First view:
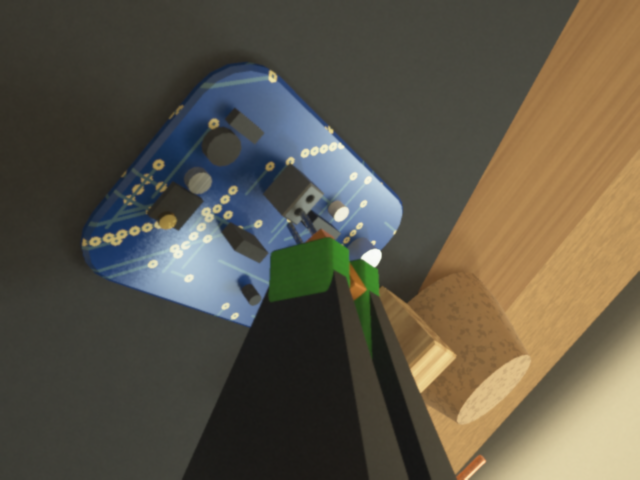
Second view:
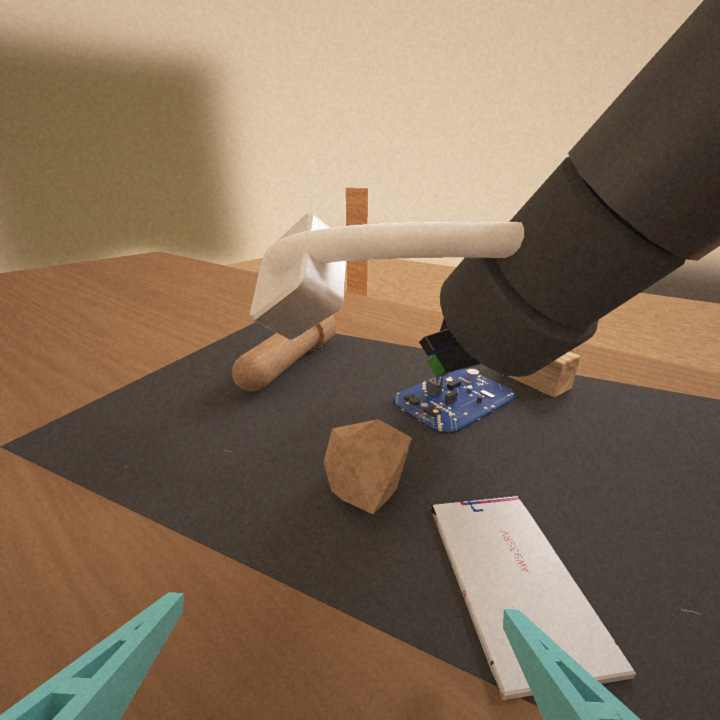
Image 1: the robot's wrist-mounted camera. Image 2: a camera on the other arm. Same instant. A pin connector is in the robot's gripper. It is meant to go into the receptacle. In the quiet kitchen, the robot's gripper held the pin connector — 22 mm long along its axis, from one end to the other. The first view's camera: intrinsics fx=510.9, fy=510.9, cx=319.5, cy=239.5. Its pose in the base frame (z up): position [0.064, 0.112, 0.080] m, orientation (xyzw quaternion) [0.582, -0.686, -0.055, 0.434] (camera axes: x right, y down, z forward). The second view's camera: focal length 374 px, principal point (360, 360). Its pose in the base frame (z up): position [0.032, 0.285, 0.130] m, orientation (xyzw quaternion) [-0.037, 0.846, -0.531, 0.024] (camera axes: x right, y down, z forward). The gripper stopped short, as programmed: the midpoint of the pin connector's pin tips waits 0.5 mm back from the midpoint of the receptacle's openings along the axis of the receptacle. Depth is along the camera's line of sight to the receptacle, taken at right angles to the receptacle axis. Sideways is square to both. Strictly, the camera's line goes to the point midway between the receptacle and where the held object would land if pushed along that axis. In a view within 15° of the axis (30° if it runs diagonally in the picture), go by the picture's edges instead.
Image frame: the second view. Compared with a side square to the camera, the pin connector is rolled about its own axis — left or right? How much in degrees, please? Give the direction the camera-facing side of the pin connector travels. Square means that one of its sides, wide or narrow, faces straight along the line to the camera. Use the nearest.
Can't tell exactly from this view: probably between 80.0° left and 20.0° left. A closer look or another angle would help.

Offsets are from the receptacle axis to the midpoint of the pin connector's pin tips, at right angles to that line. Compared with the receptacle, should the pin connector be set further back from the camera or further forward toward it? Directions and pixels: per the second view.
Further back

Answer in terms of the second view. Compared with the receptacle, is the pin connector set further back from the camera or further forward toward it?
Further forward

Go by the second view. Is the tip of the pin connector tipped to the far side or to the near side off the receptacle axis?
Far side

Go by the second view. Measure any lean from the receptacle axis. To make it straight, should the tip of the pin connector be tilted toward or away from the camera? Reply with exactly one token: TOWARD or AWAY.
TOWARD

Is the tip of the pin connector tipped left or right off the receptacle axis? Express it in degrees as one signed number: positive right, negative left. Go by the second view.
-7.0

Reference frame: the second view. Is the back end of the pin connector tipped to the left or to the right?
right

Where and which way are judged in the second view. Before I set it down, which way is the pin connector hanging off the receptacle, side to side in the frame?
Right

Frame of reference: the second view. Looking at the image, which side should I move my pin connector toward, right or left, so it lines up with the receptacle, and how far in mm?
Left, 2.5 mm
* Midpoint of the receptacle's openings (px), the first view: (304, 205)
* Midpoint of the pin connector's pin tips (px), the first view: (295, 218)
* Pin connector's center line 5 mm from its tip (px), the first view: (305, 235)
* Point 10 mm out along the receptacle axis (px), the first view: (331, 234)
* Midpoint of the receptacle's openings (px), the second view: (435, 381)
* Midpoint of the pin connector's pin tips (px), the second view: (438, 382)
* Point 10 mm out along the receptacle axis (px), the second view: (436, 367)
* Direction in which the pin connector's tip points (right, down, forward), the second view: [-0.09, 0.84, 0.54]
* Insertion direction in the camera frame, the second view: [0.00, 0.90, 0.44]
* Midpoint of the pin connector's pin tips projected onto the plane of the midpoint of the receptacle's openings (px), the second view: (438, 383)
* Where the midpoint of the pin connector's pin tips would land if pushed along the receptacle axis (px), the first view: (294, 217)

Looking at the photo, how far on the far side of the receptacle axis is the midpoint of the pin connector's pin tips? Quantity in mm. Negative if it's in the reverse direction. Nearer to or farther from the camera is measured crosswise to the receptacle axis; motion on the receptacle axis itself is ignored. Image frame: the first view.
0.6
